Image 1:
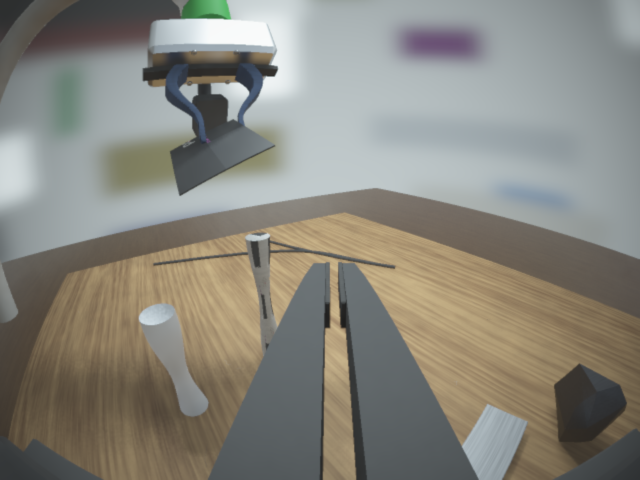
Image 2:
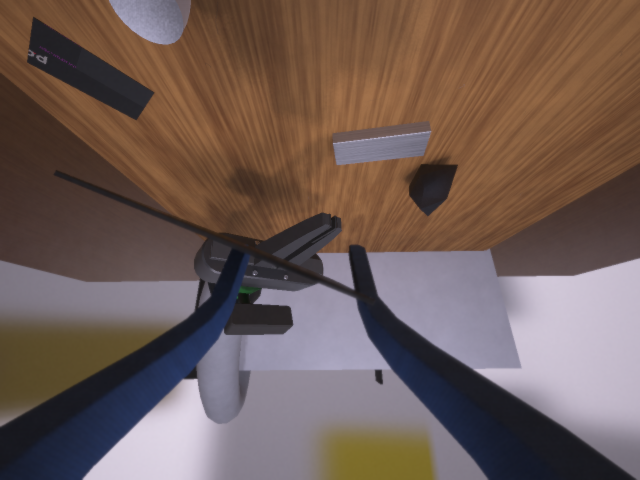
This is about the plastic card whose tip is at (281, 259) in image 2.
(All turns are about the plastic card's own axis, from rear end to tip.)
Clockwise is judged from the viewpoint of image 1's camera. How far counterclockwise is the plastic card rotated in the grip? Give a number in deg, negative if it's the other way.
+22
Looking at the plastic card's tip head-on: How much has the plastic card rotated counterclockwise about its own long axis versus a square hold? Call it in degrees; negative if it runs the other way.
+22
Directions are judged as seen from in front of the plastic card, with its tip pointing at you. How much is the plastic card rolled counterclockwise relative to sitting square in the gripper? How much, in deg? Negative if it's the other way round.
+22
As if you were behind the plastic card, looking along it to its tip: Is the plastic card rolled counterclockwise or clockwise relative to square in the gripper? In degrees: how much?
22° clockwise
